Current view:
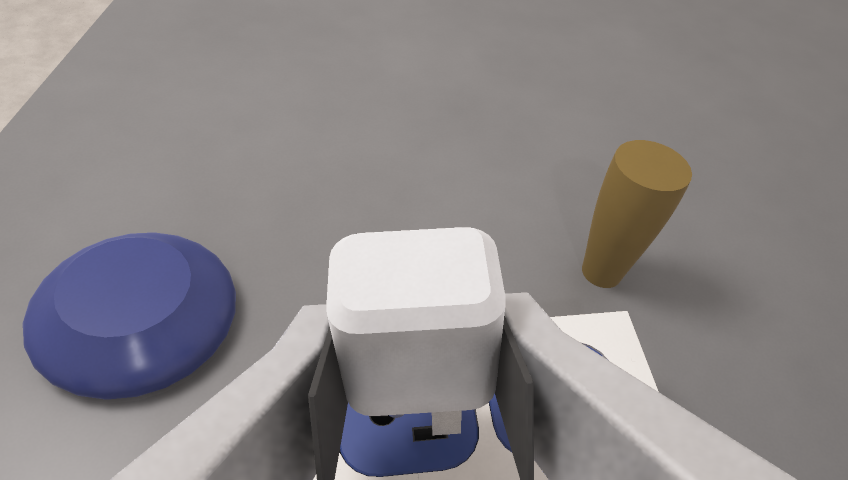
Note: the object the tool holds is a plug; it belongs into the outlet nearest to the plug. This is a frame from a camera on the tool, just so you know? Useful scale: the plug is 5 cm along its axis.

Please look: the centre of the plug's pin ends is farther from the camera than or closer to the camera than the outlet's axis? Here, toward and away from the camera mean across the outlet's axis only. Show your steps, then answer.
Leading end at (422, 407), outlet at (406, 410)
Gap along the axis ≈ 9.2 mm
Pushed straight in, it lands at (421, 425)
Its miss has a component of 15.3 px closer to the camera
Scale that way ≈ 3.8 px/mm
Offset = 15.3 / 3.8 = 4.0 mm
=> closer
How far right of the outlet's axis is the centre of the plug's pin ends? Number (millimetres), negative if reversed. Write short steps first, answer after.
Leading end at (422, 407), outlet at (406, 410)
Gap along the axis ≈ 9.2 mm
Pushed straight in, it lands at (421, 425)
Its miss has a component of 15.3 px right
Scale that way ≈ 4.1 px/mm
Offset = 15.3 / 4.1 = 3.7 mm
=> 3.7
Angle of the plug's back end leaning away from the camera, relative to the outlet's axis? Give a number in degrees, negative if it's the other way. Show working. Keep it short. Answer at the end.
If it were straight, the plug would be seen about 27° from end-on
It's seen about 28° from end-on
Its back end leans 28 - 27 = 1° farther from the camera, so its leading end points closer to the camera
=> 1
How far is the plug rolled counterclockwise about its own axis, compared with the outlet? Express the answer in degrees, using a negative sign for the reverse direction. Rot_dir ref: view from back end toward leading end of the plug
-3
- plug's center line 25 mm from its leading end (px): (418, 347)
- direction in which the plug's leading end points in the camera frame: [0.02, 0.67, 0.74]
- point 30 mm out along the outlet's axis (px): (405, 344)
